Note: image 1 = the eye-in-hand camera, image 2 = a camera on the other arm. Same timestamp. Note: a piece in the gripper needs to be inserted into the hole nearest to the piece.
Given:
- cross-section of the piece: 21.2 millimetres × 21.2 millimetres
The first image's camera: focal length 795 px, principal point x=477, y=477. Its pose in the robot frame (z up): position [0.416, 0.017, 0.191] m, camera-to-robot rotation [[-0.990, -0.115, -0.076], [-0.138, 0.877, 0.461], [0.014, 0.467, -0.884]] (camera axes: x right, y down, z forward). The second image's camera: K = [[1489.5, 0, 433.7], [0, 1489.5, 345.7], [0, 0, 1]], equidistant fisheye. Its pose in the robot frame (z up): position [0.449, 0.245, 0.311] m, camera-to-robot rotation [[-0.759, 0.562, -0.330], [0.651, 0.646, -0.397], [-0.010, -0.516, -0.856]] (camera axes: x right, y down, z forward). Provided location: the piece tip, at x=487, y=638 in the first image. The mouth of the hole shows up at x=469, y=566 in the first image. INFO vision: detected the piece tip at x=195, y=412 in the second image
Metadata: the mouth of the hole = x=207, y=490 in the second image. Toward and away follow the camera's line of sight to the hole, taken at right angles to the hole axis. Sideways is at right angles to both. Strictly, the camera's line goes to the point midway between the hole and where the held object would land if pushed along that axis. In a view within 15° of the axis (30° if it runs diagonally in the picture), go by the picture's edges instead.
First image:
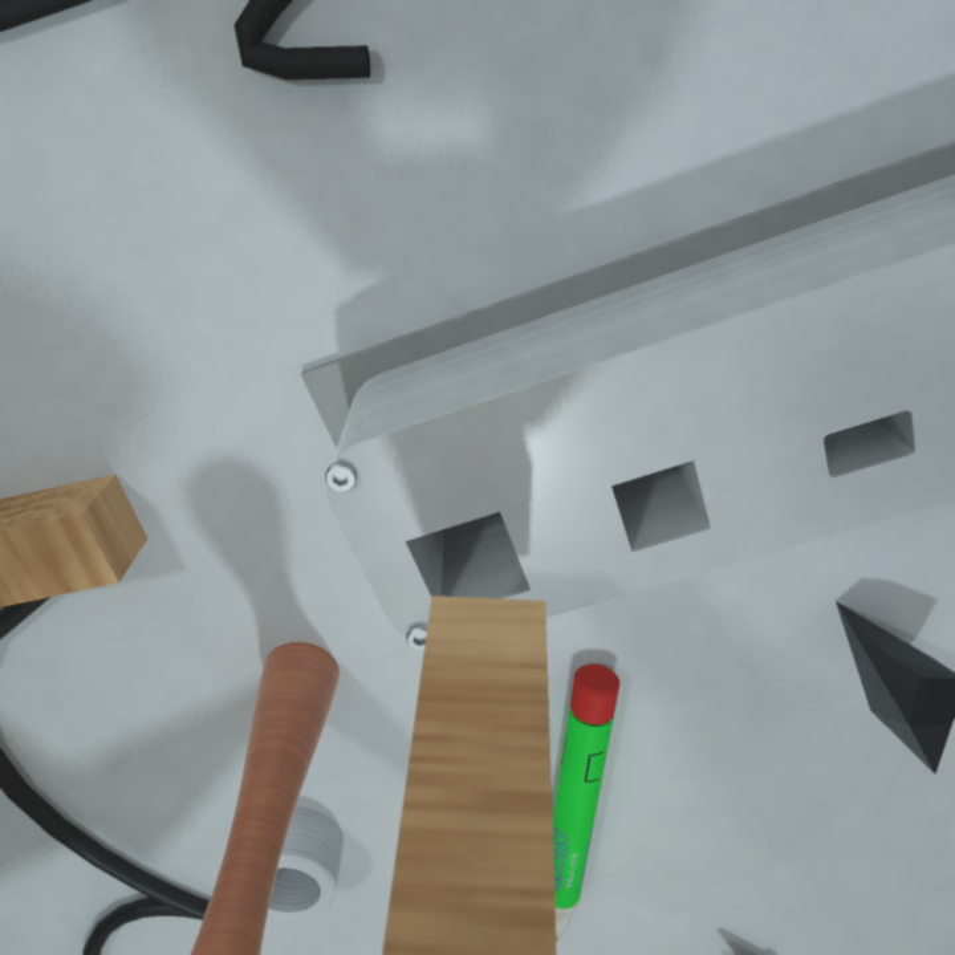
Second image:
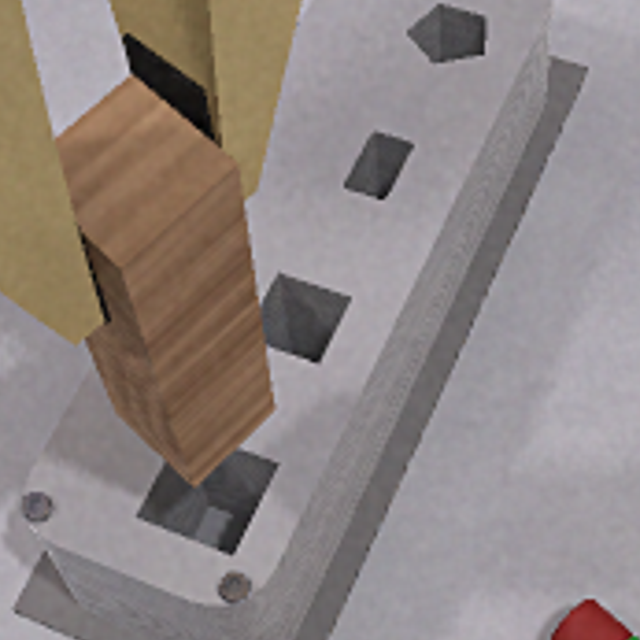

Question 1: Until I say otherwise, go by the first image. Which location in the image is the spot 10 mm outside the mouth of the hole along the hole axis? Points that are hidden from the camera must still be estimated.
x=469, y=592
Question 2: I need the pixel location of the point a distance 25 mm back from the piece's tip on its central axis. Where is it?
x=481, y=748
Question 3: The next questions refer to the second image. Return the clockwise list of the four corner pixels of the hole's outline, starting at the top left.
x=183, y=427, x=279, y=463, x=233, y=556, x=135, y=517
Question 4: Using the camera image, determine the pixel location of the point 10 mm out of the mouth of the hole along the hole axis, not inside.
x=200, y=468
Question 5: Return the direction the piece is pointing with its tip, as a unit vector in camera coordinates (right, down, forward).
[-0.04, 0.40, 0.91]
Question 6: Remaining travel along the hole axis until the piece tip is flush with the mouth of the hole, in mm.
27 mm
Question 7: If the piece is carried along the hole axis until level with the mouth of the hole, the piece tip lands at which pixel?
x=215, y=475
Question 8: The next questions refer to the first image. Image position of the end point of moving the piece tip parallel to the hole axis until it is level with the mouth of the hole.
x=484, y=561
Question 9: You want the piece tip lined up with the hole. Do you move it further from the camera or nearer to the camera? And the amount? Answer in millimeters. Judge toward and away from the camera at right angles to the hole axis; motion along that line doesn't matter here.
1 mm further
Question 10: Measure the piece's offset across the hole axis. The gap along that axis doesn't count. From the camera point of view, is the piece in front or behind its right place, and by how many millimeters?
In front, 1 mm
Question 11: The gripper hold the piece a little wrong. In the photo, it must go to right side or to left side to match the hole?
Left side
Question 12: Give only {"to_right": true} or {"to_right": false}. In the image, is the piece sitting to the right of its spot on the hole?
{"to_right": true}
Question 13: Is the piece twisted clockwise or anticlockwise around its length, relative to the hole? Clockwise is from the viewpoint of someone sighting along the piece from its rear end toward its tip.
Clockwise
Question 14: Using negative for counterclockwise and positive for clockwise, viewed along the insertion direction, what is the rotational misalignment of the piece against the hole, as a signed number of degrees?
+20°
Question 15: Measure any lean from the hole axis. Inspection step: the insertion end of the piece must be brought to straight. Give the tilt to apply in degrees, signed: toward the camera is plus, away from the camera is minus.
-7°
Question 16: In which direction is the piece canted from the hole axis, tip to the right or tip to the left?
Right
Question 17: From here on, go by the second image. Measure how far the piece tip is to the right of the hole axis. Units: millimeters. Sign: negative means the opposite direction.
2
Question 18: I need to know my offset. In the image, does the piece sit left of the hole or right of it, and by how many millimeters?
Right of it, 2 mm
